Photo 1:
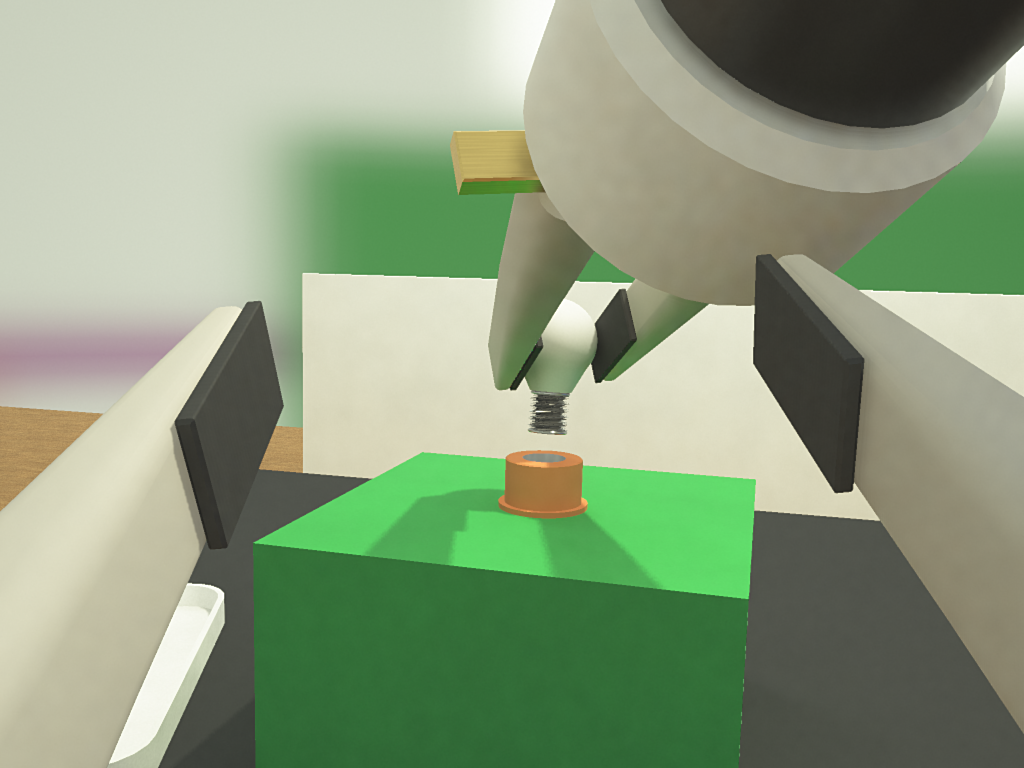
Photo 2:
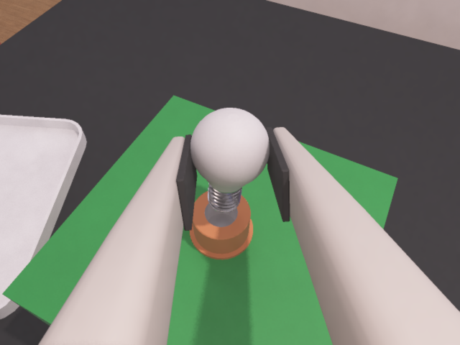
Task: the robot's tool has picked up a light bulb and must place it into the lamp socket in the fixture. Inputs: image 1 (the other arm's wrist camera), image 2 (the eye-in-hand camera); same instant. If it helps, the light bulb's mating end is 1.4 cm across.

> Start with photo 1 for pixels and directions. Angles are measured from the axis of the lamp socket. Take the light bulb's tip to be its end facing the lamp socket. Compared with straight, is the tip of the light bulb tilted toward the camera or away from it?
The tip is tilted 6° toward the camera.

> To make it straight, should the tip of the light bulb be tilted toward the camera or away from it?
The tip should be tilted 6° away from the camera.

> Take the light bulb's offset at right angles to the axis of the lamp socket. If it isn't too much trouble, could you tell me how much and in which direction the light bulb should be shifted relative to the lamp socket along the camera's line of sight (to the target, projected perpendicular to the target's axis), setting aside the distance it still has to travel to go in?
1.3 mm toward the camera

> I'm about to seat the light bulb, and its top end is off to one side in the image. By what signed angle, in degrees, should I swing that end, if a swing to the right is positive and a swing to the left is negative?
-3°

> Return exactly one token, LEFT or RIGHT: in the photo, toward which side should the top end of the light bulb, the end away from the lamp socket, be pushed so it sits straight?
LEFT

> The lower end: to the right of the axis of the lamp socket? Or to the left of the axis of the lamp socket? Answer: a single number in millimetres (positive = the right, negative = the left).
0.8

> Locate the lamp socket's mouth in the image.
(544, 457)

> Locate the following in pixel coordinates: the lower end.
(547, 432)

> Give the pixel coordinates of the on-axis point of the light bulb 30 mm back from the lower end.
(554, 344)

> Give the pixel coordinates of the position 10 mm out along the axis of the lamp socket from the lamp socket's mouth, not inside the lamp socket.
(545, 428)

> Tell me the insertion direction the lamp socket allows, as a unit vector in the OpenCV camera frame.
[-0.03, 0.99, 0.13]

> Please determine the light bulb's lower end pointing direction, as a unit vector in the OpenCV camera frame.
[-0.08, 1.00, 0.02]

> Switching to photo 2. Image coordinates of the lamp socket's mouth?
(221, 212)

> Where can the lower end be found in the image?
(223, 200)

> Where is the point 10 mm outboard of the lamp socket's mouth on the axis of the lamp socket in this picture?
(221, 200)

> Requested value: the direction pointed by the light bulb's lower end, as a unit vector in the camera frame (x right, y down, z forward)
[-0.09, 0.66, 0.75]

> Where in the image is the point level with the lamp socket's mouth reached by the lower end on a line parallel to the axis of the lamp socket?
(223, 210)

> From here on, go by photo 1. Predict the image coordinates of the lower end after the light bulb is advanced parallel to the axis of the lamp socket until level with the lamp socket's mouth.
(546, 457)

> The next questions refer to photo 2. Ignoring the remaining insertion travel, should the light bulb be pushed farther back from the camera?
No.

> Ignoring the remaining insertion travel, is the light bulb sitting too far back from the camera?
Yes.
